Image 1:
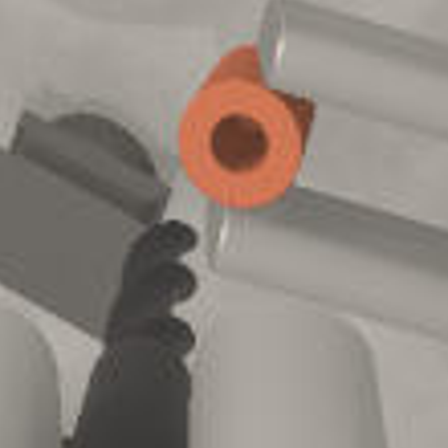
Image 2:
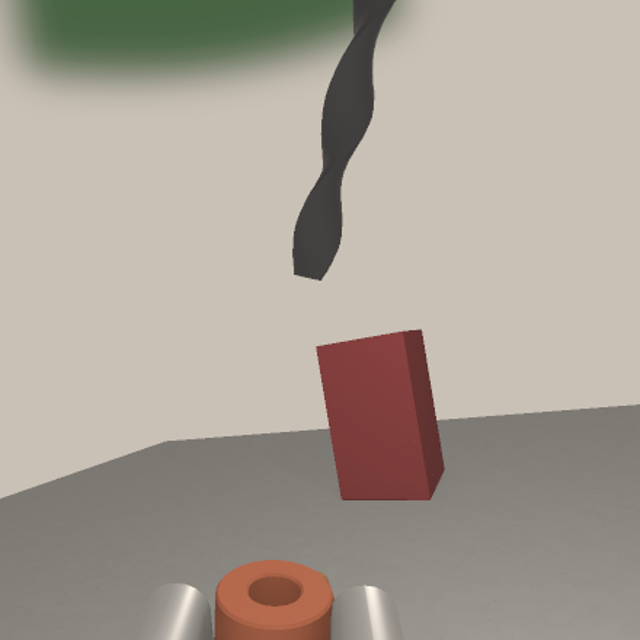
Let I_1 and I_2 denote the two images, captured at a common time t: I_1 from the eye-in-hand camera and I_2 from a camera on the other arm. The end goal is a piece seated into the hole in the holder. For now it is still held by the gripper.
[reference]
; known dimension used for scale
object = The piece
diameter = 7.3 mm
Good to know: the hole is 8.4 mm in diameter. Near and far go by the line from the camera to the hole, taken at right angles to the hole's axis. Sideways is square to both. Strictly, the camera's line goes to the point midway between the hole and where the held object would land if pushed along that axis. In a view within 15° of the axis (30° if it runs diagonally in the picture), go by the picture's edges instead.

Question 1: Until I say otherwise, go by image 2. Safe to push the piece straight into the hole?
Not yet. Swing the piece's back end 12° left and 7° farther from the camera, pivoting on its leading end. Shift the piece 3.4 mm left and 1.9 mm closer to the camera. Then push it straight in.
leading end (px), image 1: (165, 243)
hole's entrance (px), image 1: (239, 145)
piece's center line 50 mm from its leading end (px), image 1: (139, 398)
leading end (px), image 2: (307, 277)
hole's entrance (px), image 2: (274, 588)
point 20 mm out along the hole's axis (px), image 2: (278, 463)
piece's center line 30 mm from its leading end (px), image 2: (357, 70)
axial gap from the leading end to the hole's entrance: 48.9 mm
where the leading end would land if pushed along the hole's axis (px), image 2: (295, 582)
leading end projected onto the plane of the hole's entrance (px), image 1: (232, 118)

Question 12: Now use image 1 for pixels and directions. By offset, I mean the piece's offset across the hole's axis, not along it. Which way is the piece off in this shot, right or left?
It's off to the left.

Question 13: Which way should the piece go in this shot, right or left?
It should go right.
